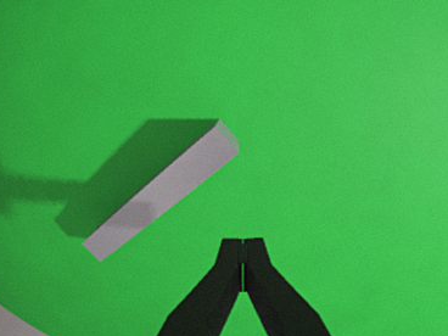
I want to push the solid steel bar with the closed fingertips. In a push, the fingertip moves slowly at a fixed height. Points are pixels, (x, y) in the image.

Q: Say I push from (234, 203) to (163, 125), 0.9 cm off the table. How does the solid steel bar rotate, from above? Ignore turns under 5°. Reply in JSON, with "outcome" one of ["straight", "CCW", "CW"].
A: {"outcome": "CCW"}
